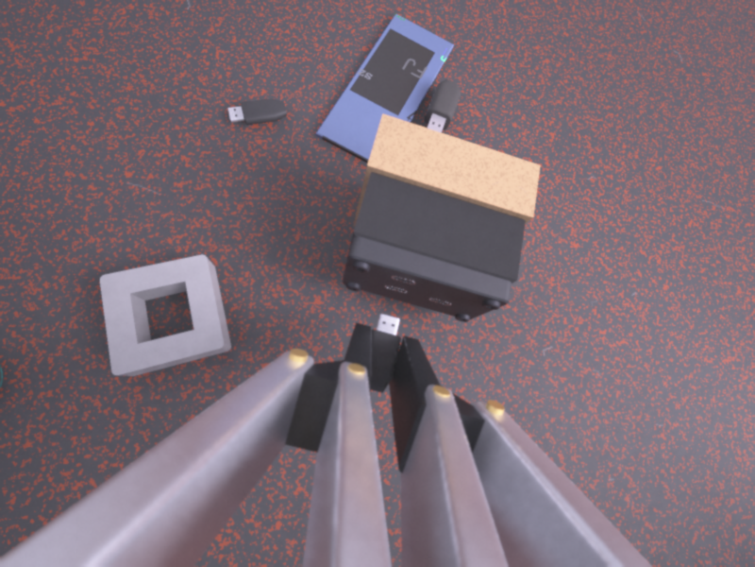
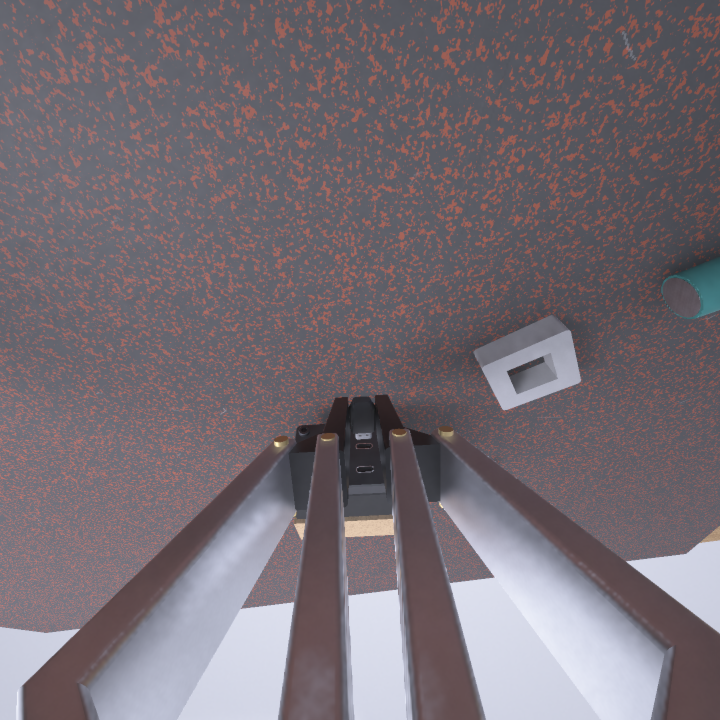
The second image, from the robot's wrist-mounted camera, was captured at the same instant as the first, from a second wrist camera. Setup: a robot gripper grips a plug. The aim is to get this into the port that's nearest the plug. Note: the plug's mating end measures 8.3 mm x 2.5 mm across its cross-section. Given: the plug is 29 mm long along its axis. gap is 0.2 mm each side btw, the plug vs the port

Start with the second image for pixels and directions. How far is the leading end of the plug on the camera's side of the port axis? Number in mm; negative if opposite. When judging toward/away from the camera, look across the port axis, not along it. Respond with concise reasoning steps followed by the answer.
The second image: tip at [363, 437], port at [364, 446]
The first image: tip at [389, 316], port at [395, 289]
Let g be the gap along the axis, d the offset away from the second image's camera, and s the offset to the right in the second image
s ≈ 0.2 mm
In the second image it looks 4.4 mm out along the axis: 0.55 g + 0.84 d = 4.4
In the first image it looks 11.2 mm out along the axis: 0.96 g + 0.29 d - 0.04 s = 11.2
Solving: g = 12.6 mm, d = -3.0 mm
Final answer: 3.0

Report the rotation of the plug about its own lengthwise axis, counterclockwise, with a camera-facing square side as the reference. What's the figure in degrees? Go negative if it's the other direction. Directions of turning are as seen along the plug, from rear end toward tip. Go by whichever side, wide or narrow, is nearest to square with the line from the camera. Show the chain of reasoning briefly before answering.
Across its tip, its midline runs from [355, 437] to [371, 436]
Square to the camera, that would run from [355, 437] to [371, 436]
So it's rolled about 0°
Final answer: 0
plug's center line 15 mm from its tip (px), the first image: [381, 353]
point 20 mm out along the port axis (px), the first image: [384, 335]
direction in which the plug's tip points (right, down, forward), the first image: [0.24, -0.93, 0.29]
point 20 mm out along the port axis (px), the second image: [362, 423]
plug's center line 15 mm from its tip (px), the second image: [362, 419]
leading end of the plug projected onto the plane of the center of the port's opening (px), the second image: [364, 450]
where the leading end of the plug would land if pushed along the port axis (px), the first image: [397, 287]

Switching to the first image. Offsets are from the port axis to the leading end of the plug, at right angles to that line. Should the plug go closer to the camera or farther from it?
Farther
